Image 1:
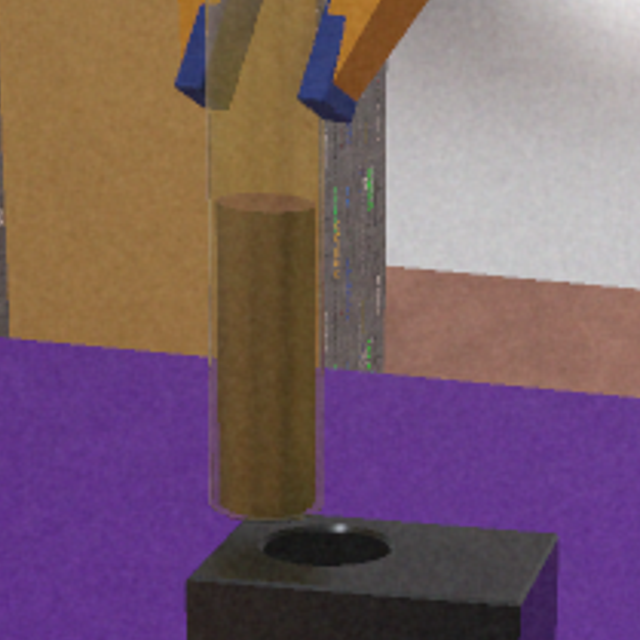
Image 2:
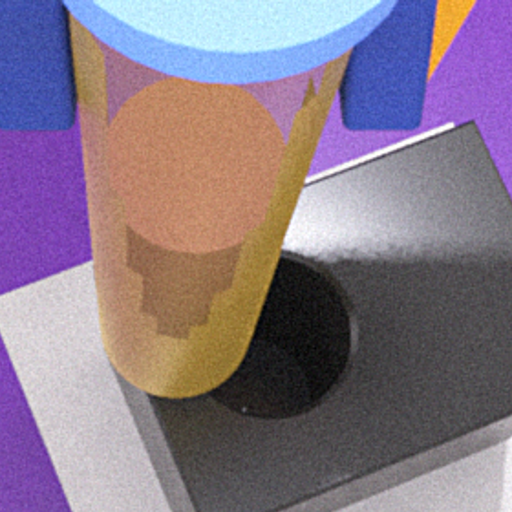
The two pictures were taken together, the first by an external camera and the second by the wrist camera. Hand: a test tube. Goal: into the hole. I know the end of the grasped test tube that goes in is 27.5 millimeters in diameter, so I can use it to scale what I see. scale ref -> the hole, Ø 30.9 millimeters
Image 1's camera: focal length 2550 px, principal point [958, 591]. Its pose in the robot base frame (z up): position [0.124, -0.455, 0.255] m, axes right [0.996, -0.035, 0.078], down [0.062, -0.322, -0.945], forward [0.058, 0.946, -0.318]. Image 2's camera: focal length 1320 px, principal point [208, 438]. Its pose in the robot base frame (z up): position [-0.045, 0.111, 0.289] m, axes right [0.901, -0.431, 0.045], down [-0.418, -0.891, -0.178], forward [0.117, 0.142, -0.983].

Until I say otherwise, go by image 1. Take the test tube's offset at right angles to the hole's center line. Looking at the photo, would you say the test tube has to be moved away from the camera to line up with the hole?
No
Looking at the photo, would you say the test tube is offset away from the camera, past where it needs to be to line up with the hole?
Yes
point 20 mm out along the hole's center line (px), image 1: [327, 468]
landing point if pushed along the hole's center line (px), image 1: [267, 532]
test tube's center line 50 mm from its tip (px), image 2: [186, 235]
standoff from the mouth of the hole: 6 mm
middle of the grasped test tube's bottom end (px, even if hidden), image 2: [175, 325]
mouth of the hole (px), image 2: [270, 332]
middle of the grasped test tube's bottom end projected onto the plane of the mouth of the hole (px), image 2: [174, 334]
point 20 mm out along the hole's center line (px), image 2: [280, 302]
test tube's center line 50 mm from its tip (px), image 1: [266, 313]
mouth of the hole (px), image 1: [327, 545]
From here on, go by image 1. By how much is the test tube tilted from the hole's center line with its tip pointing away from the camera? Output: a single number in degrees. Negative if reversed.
1
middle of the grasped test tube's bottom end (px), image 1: [267, 507]
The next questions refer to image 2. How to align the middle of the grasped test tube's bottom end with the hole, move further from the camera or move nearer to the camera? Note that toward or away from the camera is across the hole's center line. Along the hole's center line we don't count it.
further
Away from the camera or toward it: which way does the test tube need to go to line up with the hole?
away
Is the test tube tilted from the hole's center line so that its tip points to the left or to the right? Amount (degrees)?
left, 1°
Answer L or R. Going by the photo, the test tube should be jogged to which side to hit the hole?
R
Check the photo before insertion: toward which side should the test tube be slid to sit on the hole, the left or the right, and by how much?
The right, 17 mm
